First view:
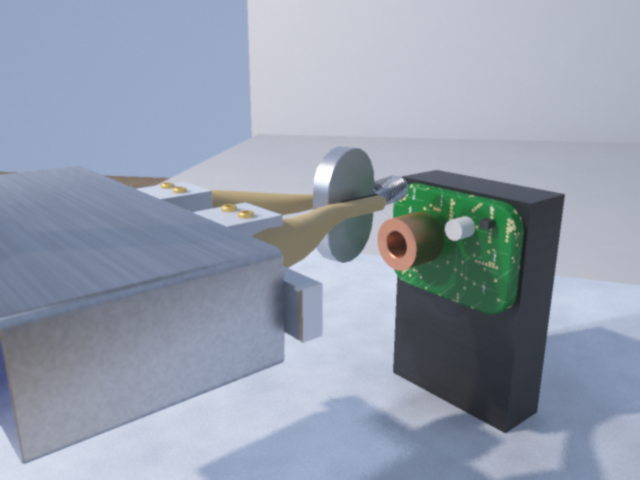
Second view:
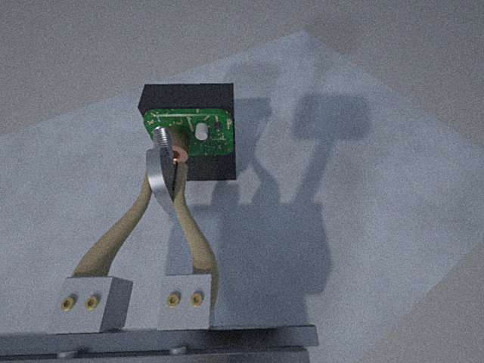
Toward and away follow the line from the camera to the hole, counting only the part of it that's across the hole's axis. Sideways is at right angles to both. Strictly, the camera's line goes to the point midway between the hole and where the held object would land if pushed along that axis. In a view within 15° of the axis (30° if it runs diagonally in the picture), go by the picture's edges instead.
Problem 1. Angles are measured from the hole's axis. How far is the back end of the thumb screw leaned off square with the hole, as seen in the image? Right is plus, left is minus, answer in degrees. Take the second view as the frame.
12°
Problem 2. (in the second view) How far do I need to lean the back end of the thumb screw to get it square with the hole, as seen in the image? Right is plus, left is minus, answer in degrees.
-12°
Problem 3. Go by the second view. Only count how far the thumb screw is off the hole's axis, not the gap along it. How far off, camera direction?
21.7 mm too close to the camera.
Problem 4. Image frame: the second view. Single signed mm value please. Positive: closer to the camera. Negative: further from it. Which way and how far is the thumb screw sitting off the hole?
21.7
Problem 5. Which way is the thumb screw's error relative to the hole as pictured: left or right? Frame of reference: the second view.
Left
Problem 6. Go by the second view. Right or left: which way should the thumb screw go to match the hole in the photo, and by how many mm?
Right, 8.5 mm
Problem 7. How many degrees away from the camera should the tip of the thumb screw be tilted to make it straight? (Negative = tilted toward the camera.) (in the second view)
-5°
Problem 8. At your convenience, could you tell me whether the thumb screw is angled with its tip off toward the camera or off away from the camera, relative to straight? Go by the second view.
Away
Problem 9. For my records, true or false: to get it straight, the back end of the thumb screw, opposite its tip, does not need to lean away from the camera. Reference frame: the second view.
False
